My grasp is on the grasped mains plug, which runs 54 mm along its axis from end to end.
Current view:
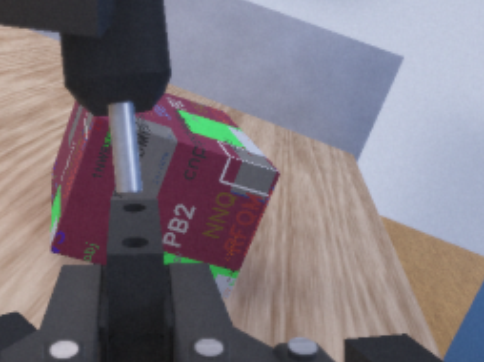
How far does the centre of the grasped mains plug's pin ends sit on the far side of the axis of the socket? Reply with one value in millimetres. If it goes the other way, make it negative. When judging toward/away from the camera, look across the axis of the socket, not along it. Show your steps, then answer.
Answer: Tip at x=130, y=192, socket at x=134, y=223
Gap along the axis ≈ 12.2 mm
Pushed straight in, it lands at x=131, y=254
Its miss has a component of 30.2 px closer to the camera
Scale that way ≈ 2.01 px/mm
Offset = 30.2 / 2.01 = 15.0 mm
Final answer: -15.0
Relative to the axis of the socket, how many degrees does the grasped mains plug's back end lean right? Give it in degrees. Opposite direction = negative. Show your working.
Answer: Tip at x=130, y=192
30 mm back along its center line: x=113, y=32
If it were straight, that would be at x=127, y=28
The difference has a component of 14.2 px left
At about 5.56 px/mm, that's 14.2 / 5.56 = 2.6 mm
Its back end leans asin(2.6 / 30) = 5° that way, so its tip points right
Final answer: -5
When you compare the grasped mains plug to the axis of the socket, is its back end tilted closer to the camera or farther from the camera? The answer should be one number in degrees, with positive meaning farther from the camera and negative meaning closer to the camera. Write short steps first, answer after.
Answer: If it were straight, the grasped mains plug would be seen about 71° from end-on
It's seen about 88° from end-on
Its back end leans 88 - 71 = 17° farther from the camera, so its tip points closer to the camera
Final answer: 17
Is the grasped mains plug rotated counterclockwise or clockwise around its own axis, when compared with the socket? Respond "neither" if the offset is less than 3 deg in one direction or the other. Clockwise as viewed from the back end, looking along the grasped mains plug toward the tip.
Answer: neither
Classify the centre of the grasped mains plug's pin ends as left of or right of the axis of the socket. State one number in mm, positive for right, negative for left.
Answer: -0.8
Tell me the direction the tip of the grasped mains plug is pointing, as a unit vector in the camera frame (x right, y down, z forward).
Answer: [0.10, 0.99, -0.06]
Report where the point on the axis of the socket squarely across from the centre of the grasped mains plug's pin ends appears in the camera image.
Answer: x=133, y=168
